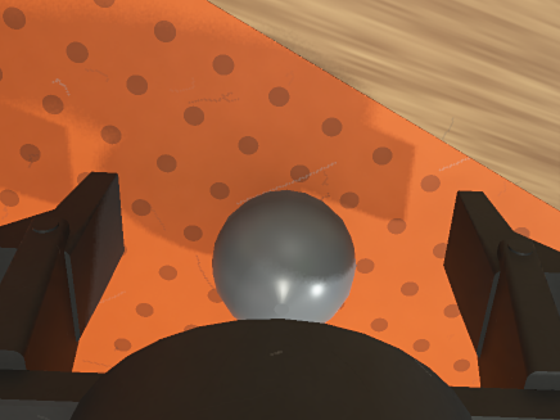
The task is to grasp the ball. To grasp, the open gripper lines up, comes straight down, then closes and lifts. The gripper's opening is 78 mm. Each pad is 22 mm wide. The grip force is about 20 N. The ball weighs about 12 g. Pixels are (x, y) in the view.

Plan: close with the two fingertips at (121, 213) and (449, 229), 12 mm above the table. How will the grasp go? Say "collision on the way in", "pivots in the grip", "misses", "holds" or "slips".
holds
